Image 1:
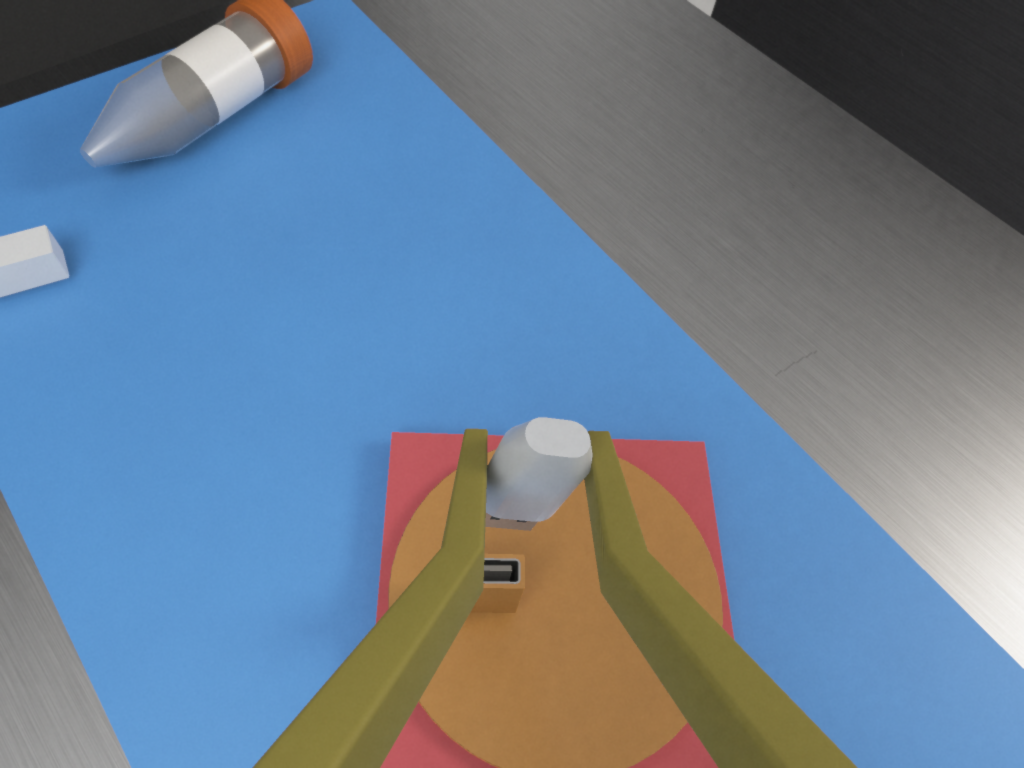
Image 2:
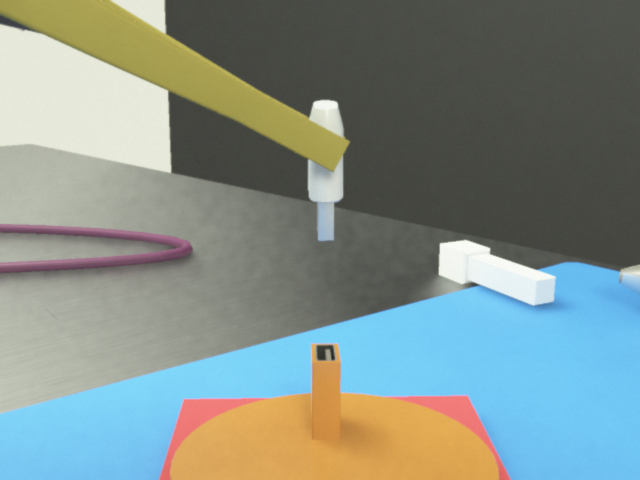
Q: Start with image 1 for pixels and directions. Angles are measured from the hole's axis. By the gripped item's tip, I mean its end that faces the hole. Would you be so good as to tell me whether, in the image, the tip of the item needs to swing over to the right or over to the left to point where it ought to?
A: It needs to swing 9° over to the right.
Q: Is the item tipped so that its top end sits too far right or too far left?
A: right
